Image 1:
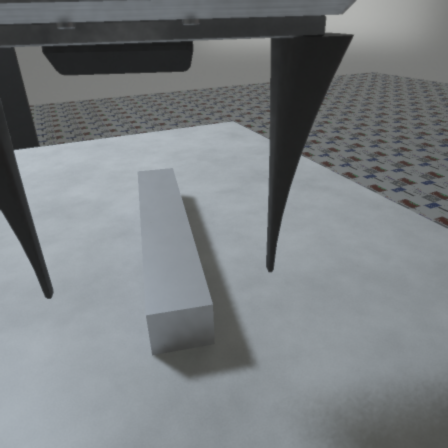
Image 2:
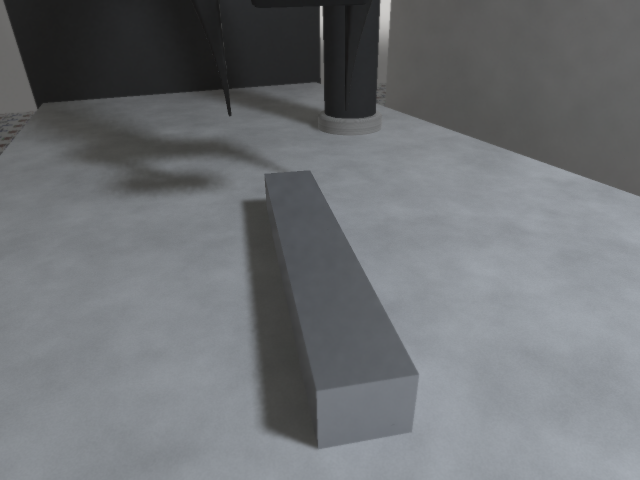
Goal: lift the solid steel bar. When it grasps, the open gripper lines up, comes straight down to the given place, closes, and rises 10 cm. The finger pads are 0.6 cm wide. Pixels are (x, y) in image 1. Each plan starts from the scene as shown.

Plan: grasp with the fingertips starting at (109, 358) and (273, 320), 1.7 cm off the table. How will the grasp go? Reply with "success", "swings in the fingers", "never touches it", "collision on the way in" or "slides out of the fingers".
never touches it

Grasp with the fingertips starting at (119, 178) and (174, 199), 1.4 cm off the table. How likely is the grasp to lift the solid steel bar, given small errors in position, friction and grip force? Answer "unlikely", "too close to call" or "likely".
unlikely

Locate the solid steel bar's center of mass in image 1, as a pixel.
(165, 234)
